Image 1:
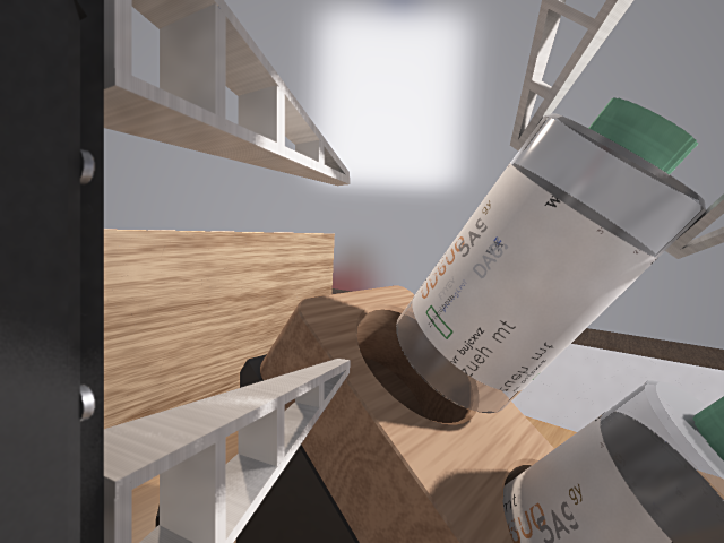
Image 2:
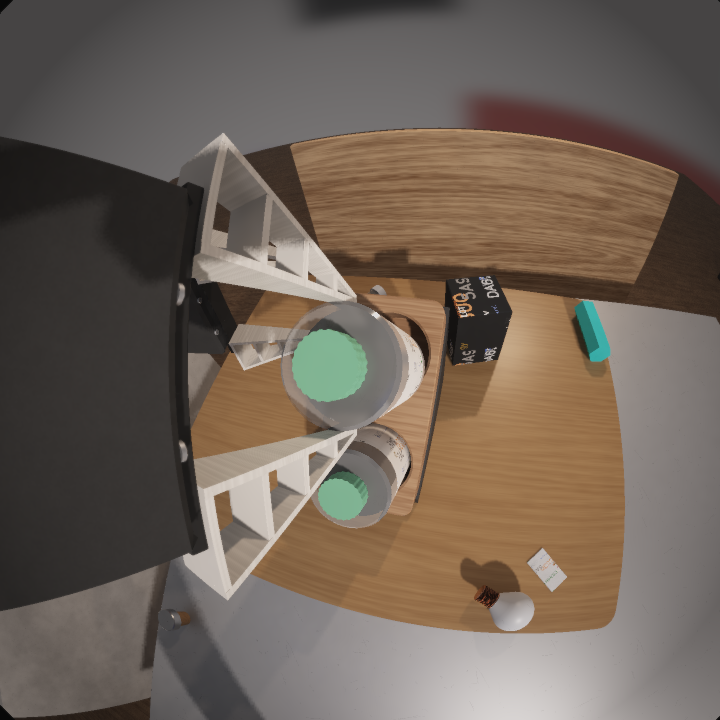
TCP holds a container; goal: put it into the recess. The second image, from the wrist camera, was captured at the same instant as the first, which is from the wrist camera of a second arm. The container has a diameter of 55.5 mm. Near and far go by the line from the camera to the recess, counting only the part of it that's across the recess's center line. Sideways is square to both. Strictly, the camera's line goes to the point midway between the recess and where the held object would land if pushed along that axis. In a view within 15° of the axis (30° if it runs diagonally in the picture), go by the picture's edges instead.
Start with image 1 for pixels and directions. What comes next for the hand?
Tilt the container's back end 3° right, pivoting on its leading end. Shift the container 10 mm left. Then slide it straight in.
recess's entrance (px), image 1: (418, 357)
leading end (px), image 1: (450, 358)
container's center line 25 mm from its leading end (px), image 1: (485, 317)
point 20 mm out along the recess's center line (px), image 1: (445, 327)
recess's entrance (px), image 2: (387, 352)
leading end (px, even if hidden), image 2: (386, 366)
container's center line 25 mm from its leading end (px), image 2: (377, 366)
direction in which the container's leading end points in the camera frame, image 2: [0.28, 0.03, 0.96]
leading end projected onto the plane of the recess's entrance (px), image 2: (389, 366)
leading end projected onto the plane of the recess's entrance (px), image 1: (436, 373)
